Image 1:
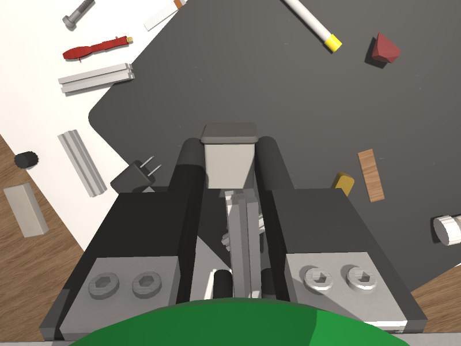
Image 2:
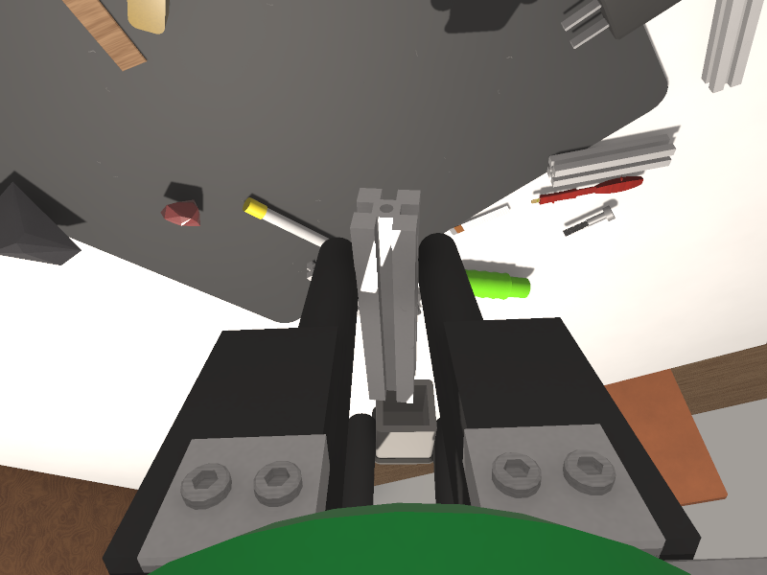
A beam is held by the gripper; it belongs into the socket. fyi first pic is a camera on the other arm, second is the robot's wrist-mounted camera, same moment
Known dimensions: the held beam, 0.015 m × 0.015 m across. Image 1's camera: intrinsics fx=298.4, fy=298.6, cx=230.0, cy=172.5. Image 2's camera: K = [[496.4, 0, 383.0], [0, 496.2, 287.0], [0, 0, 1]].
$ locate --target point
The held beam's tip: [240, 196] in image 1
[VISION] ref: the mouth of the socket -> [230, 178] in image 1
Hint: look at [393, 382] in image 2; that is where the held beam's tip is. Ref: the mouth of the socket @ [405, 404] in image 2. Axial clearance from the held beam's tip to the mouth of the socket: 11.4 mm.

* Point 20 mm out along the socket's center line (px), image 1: [231, 213]
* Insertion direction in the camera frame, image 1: [-0.02, -0.91, -0.42]
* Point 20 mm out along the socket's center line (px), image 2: [408, 374]
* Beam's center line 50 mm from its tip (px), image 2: [389, 287]
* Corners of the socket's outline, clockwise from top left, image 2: [382, 385], [426, 385], [429, 425], [383, 425]
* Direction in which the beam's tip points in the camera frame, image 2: [0.04, 0.67, 0.74]
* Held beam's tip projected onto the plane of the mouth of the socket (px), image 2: [392, 399]
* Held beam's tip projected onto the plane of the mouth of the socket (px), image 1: [240, 176]
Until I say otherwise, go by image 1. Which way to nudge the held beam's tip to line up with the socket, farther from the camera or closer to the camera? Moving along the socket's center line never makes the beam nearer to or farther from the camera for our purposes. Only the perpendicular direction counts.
Closer
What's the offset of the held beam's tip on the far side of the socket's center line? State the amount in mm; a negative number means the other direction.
2.2
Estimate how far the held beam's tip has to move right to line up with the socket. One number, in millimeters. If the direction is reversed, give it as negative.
-4.8
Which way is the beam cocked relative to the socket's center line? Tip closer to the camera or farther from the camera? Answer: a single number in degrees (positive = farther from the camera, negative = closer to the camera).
1
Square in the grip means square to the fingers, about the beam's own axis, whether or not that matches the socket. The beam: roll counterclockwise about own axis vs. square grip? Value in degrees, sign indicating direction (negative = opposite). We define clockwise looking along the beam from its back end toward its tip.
-8
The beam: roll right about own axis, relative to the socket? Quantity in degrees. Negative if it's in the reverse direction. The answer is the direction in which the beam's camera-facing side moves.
7
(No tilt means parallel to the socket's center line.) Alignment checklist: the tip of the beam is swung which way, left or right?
left
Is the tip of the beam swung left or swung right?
It's swung left.
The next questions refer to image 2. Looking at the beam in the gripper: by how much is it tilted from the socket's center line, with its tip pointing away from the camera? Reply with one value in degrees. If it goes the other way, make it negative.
1
